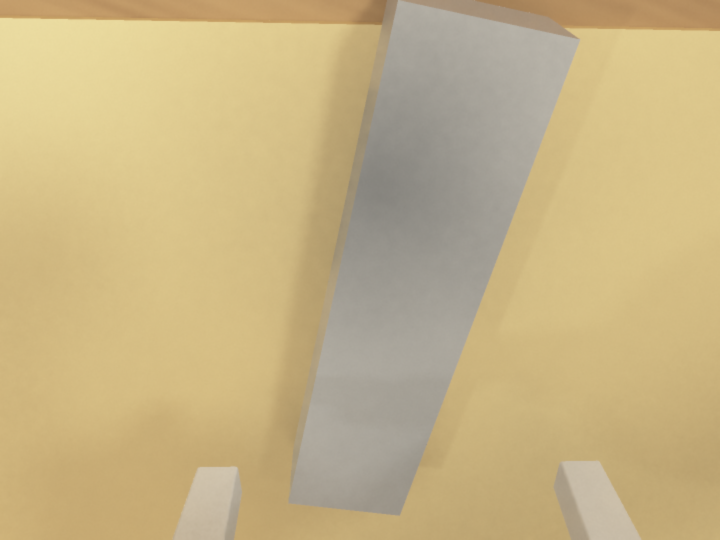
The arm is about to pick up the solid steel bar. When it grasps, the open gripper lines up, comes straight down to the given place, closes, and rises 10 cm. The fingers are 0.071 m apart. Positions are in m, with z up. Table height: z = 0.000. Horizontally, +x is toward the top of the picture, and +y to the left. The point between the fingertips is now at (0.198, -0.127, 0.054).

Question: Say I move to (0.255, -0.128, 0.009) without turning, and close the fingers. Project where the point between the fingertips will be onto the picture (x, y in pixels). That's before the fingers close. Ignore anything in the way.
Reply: (398, 162)

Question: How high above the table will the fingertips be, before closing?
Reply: 0.009 m

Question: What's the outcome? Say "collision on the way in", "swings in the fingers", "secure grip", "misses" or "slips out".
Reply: swings in the fingers

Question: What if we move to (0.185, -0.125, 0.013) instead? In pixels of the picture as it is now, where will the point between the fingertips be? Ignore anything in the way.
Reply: (379, 389)
